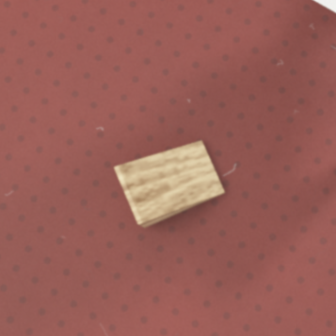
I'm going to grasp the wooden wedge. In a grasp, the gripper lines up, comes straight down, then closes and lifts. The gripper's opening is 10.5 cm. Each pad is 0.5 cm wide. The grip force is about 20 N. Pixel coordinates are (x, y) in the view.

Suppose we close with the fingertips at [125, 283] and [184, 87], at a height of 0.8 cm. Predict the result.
It's held firmly, and lifts cleanly.
